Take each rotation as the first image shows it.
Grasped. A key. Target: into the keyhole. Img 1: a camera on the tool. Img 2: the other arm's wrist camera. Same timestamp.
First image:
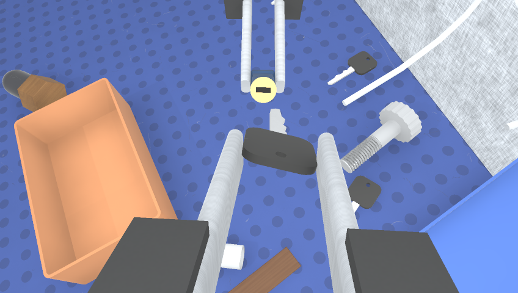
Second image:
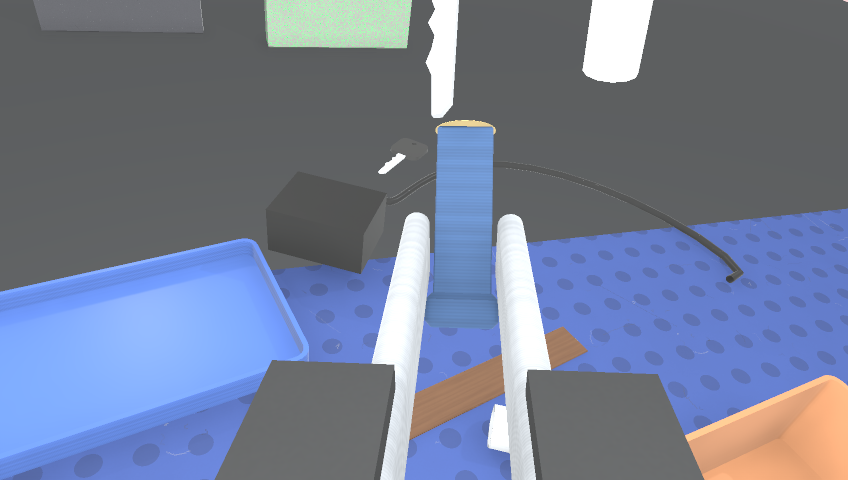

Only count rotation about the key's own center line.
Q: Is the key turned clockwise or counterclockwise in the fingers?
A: clockwise
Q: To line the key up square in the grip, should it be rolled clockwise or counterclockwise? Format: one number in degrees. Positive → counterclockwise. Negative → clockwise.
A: +13.1
